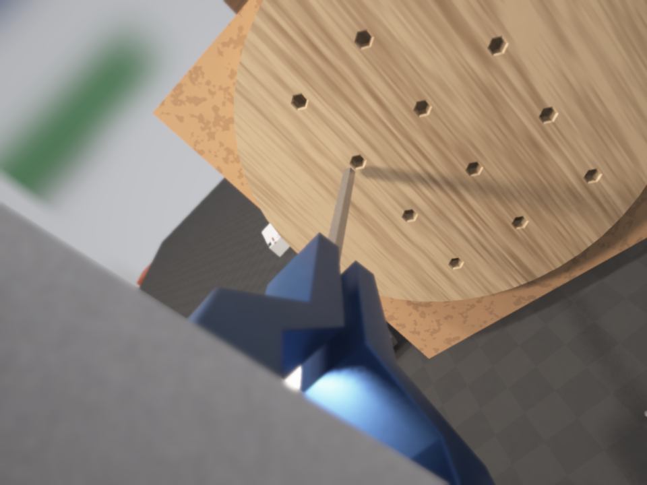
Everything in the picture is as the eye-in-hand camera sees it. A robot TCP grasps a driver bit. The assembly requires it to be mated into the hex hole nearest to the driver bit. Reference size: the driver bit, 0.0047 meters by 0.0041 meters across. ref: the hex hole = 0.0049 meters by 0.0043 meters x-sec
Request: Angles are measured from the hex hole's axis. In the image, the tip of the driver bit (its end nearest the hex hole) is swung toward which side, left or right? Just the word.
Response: right

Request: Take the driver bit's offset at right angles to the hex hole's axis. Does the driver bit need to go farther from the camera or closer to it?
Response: Closer to the camera, by 2.5 mm.

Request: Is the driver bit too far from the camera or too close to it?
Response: Too far from the camera, by 2.5 mm.

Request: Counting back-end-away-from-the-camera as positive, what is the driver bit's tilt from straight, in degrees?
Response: -3 degrees

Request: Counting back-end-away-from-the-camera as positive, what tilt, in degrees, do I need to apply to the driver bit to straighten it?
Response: 3 degrees

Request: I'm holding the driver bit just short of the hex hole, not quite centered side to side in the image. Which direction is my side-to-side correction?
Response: Rightward.

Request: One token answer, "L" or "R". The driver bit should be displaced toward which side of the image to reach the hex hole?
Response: R
